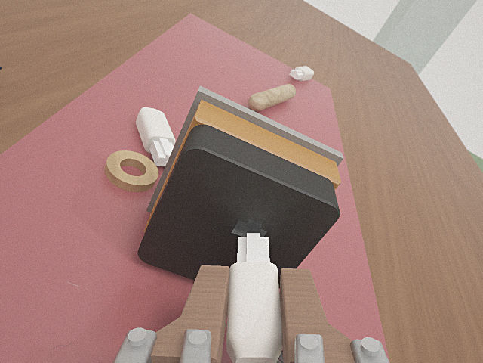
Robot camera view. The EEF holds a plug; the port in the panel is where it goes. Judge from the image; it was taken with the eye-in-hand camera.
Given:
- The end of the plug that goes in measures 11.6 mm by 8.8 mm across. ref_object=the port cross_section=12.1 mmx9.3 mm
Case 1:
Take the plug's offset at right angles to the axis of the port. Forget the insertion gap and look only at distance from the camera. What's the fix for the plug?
Move it toward the camera.

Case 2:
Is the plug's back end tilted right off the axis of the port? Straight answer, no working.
yes

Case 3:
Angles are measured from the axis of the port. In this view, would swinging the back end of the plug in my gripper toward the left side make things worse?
No

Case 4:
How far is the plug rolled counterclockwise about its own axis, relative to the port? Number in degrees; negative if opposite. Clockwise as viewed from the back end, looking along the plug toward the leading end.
25
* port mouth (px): [249, 232]
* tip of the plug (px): [253, 242]
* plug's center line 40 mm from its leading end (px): [254, 340]
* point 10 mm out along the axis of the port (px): [248, 250]
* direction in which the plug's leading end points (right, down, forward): [0.00, -0.59, 0.81]
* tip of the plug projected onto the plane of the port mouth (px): [253, 238]
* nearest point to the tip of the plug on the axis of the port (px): [249, 236]
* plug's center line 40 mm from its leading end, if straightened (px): [248, 338]
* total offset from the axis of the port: 3.8 mm
